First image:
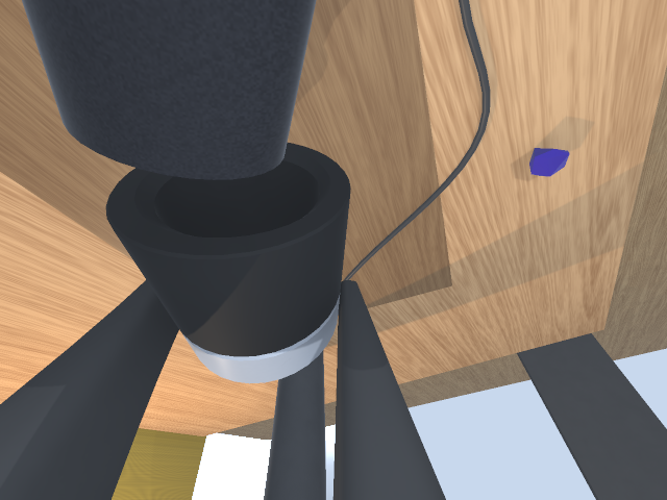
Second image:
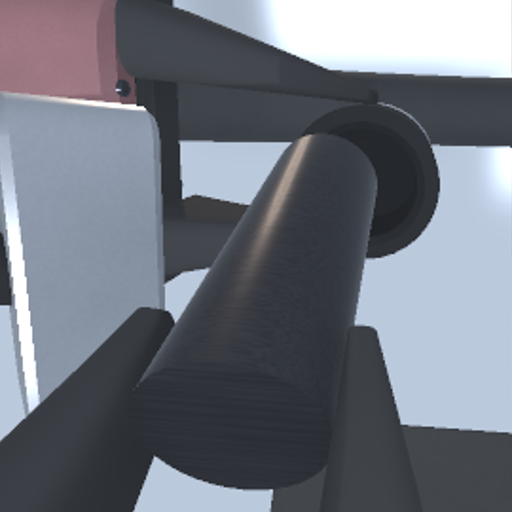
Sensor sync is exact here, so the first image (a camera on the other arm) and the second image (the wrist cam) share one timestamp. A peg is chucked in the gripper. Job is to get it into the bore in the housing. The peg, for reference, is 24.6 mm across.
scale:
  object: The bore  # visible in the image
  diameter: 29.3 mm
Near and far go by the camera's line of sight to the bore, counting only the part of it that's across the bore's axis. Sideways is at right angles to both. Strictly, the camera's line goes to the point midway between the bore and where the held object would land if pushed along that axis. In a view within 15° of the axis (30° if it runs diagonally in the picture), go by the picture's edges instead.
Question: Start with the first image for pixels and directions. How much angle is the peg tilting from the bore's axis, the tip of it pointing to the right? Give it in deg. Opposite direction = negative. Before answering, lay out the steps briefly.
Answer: Tip at [192, 129]
10 mm back along its center line: [189, 38]
If it were straight, that would be at [163, 32]
The difference has a component of 25.6 px to the right
At about 10.32 px/mm, that's 25.6 / 10.32 = 2.5 mm
Its rear end leans asin(2.5 / 10) = 14° that way, so its tip points to the left
Answer: -14
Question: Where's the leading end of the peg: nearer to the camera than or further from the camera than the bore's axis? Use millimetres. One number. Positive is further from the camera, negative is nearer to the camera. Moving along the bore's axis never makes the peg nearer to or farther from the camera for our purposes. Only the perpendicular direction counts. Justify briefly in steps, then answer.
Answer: Tip at [192, 129], bore at [240, 179]
Gap along the axis ≈ 11.4 mm
Pushed straight in, it lands at [214, 201]
Its miss has a component of 18.2 px nearer to the camera
Scale that way ≈ 2.92 px/mm
Offset = 18.2 / 2.92 = 6.2 mm
Answer: -6.2
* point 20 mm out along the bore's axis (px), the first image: [212, 43]
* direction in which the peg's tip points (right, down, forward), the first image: [-0.33, 0.71, 0.62]
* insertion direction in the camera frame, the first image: [-0.07, 0.74, 0.67]
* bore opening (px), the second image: [362, 186]
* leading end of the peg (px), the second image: [326, 183]
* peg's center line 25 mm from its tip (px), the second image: [306, 237]
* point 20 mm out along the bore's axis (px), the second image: [353, 202]
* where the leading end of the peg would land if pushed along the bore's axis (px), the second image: [333, 175]
